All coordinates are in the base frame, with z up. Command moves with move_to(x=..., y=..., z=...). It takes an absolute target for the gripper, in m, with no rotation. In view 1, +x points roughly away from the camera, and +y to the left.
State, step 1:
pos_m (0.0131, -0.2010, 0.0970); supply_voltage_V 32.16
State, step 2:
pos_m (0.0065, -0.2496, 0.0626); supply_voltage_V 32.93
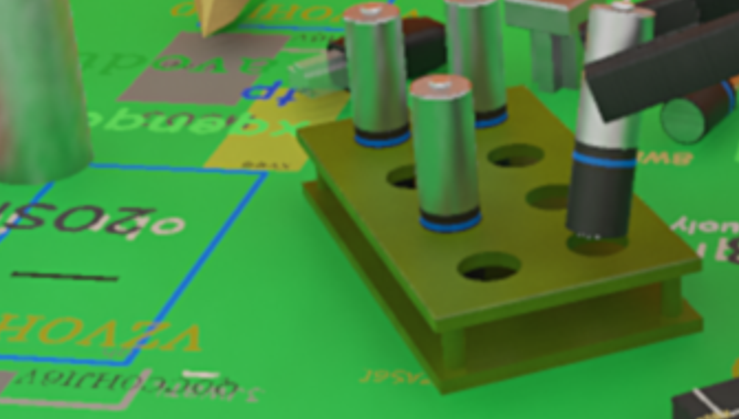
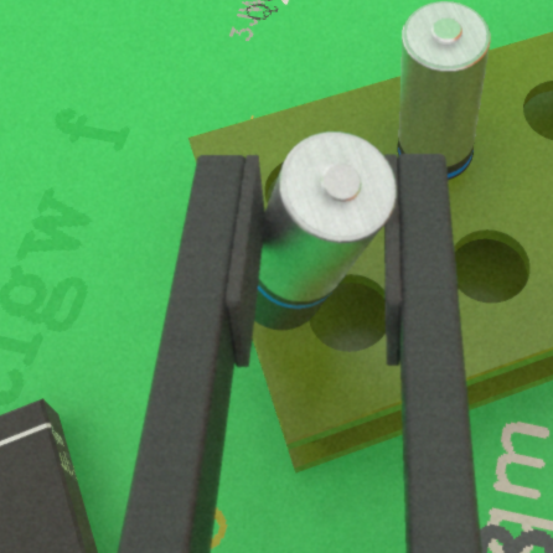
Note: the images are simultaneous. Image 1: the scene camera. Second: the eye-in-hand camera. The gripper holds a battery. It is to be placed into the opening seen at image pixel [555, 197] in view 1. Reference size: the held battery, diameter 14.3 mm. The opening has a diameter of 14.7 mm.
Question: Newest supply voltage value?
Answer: 32.93 V
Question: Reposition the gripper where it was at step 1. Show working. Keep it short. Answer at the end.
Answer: Now at (0.0065, -0.2496, 0.0626)
Move by (0.0066, 0.0486, 0.0344)
x: 0.0065 + 0.0066 = 0.0131
y: -0.2496 + 0.0486 = -0.2010
z: 0.0626 + 0.0344 = 0.0970
Answer: move_to(x=0.0131, y=-0.2010, z=0.0970)
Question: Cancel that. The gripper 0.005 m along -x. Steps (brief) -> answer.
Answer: Now at (0.0065, -0.2496, 0.0626)
Move by (-0.0050, 0.0000, 0.0000)
x: 0.0065 - 0.0050 = 0.0015
y: -0.2496 + 0.0000 = -0.2496
z: 0.0626 + 0.0000 = 0.0626
Answer: move_to(x=0.0015, y=-0.2496, z=0.0626)
